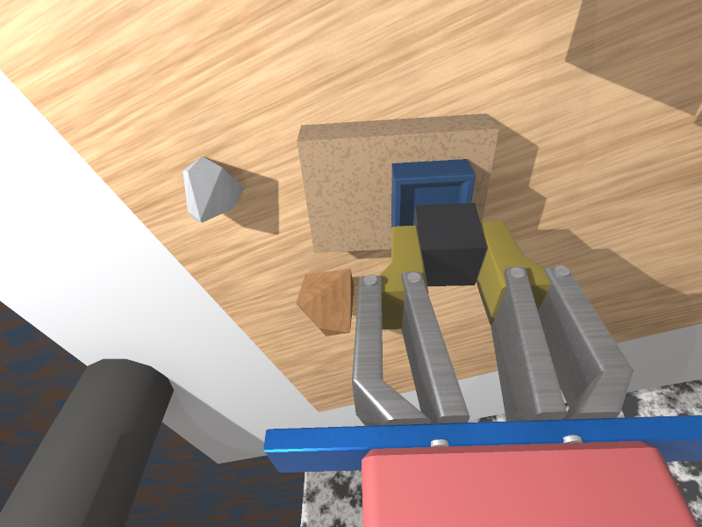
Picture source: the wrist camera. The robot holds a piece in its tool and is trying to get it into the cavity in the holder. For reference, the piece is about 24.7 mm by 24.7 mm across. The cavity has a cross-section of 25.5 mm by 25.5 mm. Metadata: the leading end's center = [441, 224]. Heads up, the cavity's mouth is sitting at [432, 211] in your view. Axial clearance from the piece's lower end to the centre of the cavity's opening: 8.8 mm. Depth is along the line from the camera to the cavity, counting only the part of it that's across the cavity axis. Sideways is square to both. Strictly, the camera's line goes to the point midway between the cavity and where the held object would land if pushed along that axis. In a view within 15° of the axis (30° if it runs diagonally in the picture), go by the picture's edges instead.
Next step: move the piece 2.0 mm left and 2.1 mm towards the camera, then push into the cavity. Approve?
No. Swing the piece's back end 5° right and 11° towards the camera, pivoting on its leading end. Then make that move, and push it straight in.
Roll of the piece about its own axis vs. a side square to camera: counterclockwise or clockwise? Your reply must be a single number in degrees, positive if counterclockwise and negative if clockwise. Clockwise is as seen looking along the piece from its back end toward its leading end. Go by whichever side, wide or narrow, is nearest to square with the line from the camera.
-14
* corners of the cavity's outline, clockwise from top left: [405, 188], [463, 185], [457, 232], [403, 235]
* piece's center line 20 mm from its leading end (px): [447, 259]
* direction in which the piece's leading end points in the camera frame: [0.01, -0.78, 0.62]
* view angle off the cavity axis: 34°
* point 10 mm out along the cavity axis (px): [436, 223]
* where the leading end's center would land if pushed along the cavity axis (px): [437, 213]
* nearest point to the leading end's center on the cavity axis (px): [435, 222]
